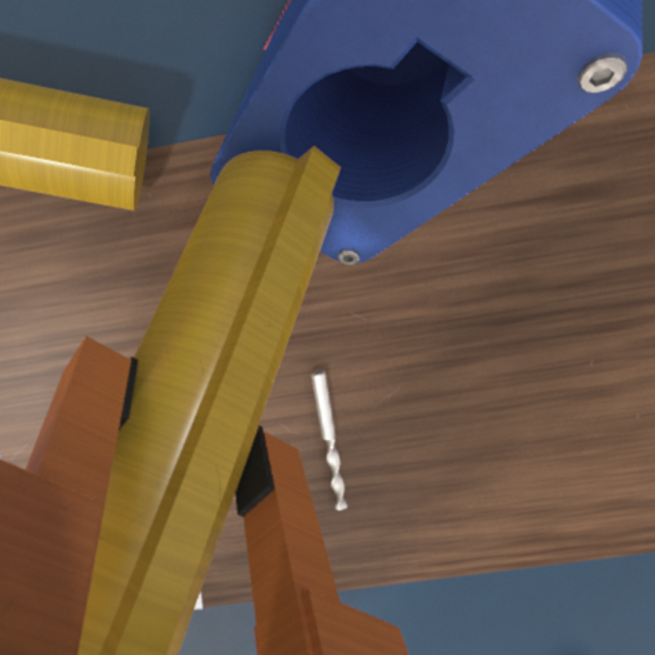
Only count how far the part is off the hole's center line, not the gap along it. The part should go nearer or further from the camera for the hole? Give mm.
Nearer, 19.4 mm.
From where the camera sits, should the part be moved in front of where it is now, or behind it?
in front
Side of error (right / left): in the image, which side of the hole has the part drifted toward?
Left
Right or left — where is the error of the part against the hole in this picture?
Left
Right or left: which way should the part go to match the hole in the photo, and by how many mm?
Right, 14.8 mm
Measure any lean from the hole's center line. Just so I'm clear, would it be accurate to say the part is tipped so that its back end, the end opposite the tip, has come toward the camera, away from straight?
No
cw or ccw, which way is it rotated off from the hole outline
cw
